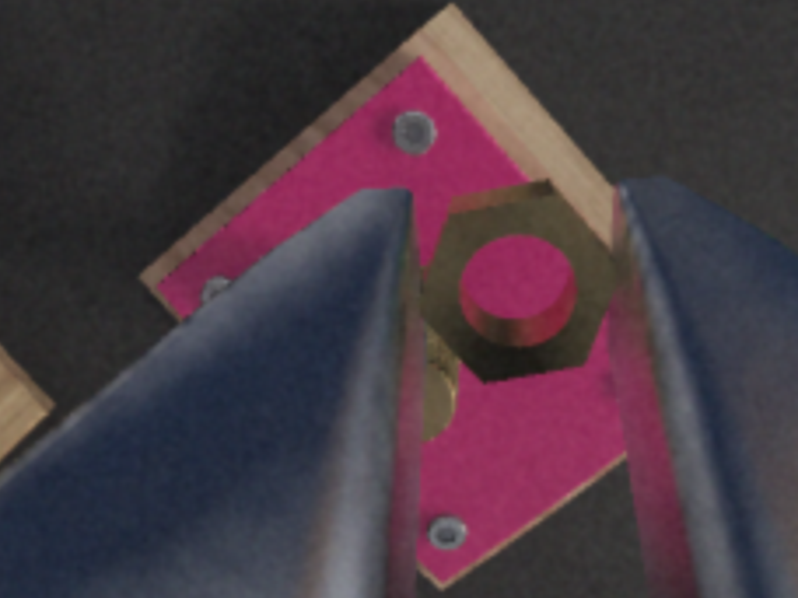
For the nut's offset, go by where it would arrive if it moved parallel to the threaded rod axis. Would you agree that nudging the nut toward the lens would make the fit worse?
Yes
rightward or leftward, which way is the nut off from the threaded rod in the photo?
rightward
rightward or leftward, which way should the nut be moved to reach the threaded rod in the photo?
leftward
